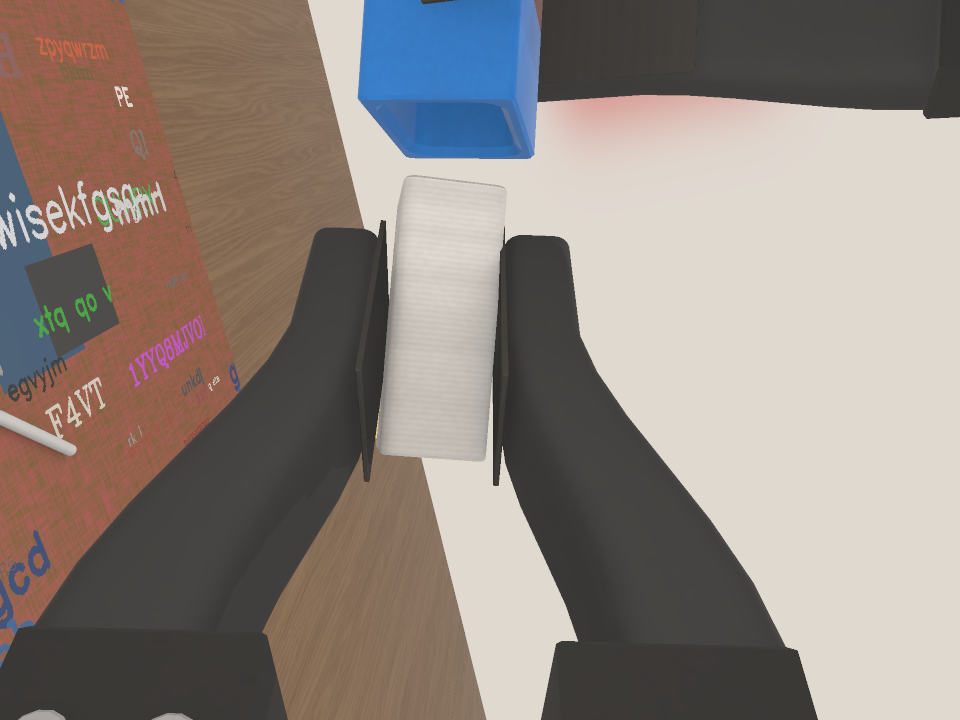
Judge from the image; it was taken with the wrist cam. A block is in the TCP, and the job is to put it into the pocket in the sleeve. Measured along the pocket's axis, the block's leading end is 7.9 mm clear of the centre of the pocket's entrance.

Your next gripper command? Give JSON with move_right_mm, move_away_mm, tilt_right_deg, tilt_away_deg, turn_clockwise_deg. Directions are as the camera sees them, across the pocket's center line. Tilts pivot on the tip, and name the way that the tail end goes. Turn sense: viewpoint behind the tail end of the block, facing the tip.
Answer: {"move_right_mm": 0.0, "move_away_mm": -0.2, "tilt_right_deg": 1, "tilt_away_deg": 1, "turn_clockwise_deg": -18}
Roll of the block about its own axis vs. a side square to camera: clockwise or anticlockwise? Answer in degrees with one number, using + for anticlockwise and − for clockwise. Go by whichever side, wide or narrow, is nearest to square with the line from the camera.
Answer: -5
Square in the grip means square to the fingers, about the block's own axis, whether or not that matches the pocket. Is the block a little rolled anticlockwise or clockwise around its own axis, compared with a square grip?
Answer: Clockwise
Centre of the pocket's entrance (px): (453, 132)
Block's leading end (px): (449, 197)
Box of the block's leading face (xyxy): [397, 172, 509, 217]
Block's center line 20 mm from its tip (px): (435, 361)
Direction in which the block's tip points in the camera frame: [0.08, -0.99, 0.07]
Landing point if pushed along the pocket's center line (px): (453, 132)
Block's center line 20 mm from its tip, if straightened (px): (439, 362)
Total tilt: 1 deg
